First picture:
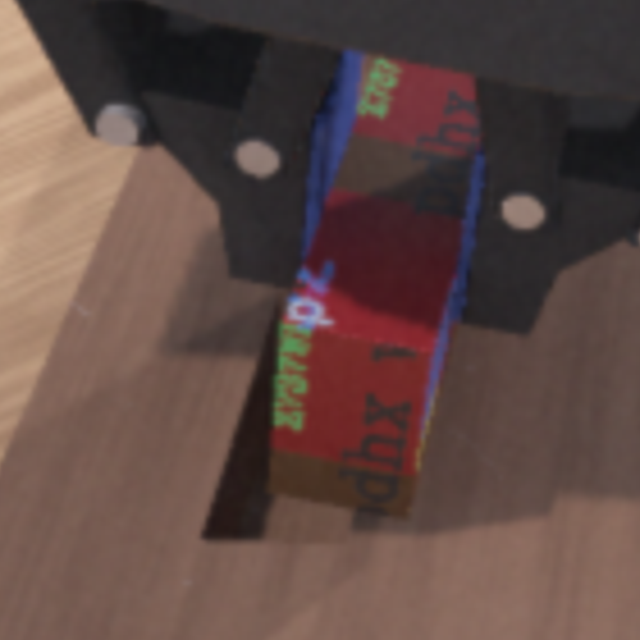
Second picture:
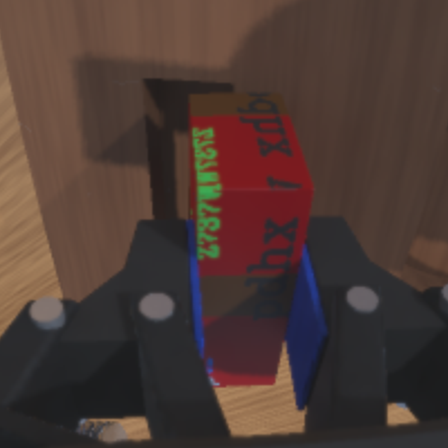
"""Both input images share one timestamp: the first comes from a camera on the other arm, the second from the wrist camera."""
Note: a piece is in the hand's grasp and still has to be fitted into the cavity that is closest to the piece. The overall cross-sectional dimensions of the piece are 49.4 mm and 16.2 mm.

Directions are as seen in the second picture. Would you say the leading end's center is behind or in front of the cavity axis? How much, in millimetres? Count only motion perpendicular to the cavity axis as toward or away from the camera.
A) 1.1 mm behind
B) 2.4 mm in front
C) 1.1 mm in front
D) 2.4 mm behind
B

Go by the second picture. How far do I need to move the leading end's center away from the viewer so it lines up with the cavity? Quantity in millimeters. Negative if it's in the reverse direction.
2.4

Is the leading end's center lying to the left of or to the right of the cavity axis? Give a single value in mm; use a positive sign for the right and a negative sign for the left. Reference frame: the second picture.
8.4

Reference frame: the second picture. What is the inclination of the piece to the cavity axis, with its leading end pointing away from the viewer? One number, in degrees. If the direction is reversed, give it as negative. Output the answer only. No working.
3

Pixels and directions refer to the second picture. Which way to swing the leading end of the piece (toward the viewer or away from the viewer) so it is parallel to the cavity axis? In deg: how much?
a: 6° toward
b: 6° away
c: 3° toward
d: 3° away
c

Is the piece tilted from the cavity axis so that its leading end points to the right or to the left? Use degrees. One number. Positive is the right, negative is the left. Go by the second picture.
-12

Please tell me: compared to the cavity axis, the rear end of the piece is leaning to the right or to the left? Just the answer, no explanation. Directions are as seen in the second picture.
right
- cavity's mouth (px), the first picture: x=318, y=384
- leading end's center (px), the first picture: x=383, y=355
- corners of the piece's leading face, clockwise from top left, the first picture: x=361, y=212, x=482, y=236, x=408, y=521, x=267, y=493
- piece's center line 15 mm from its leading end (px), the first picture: x=394, y=267
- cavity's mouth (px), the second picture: x=190, y=187
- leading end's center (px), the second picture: x=229, y=201
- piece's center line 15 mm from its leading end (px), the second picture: x=237, y=254
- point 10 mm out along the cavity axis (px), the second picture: x=181, y=218
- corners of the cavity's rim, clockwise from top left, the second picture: x=141, y=77, x=234, y=83, x=228, y=274, x=157, y=266
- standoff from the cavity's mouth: 4.5 mm
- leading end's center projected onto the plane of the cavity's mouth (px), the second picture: x=231, y=188
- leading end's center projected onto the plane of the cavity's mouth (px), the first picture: x=387, y=381
